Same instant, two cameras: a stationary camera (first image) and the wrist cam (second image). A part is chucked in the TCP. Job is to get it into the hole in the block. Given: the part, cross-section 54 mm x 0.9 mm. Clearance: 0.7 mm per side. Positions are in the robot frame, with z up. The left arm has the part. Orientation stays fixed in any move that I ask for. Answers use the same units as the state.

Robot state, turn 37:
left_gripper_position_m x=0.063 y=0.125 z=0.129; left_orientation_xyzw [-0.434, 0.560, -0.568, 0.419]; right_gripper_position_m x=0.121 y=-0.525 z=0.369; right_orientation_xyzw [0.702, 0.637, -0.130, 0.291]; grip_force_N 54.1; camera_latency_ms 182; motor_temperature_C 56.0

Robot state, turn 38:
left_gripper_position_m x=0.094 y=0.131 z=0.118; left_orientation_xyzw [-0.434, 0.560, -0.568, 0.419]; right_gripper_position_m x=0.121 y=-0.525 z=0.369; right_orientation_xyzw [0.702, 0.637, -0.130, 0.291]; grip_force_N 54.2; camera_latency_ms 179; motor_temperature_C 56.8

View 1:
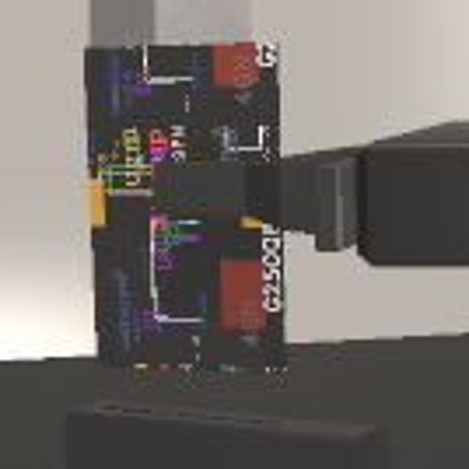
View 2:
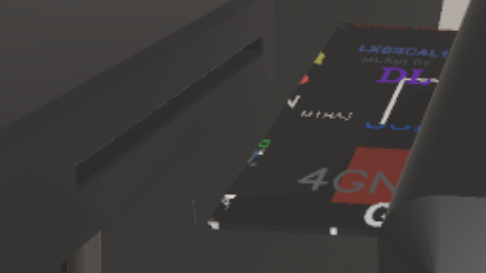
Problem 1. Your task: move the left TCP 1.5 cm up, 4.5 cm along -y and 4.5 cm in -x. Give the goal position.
x=0.049 y=0.086 z=0.133

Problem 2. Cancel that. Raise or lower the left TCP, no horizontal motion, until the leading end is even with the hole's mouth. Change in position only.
x=0.000 y=0.000 z=-0.013

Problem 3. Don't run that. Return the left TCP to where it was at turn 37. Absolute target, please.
x=0.063 y=0.125 z=0.129
